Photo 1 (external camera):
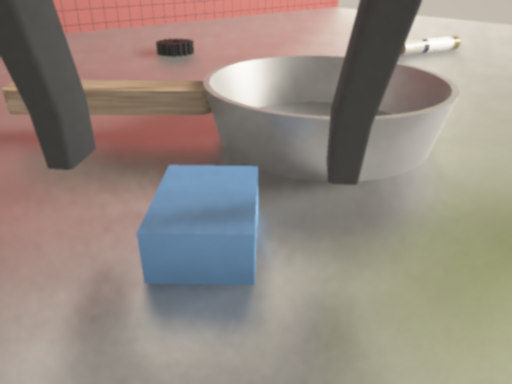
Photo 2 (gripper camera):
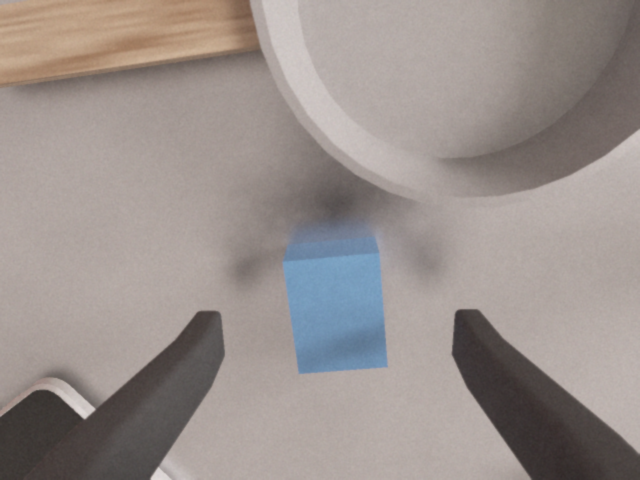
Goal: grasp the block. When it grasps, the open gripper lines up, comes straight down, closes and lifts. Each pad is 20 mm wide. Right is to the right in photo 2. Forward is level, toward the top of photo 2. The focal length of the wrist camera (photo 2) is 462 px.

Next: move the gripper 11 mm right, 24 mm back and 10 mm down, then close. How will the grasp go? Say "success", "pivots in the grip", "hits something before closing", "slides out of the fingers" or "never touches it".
never touches it

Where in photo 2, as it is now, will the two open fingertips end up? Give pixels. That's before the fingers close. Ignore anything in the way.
(260, 374) and (470, 373)

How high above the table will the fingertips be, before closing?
23 mm

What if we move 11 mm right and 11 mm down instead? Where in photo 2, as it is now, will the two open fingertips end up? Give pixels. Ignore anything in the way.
(256, 321) and (474, 320)

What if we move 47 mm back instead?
(230, 437) and (442, 438)

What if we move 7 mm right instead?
(241, 335) and (471, 334)

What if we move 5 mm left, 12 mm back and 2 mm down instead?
(214, 359) and (436, 358)

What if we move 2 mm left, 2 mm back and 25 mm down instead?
(232, 309) and (433, 307)

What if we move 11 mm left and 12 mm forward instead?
(191, 305) and (425, 304)
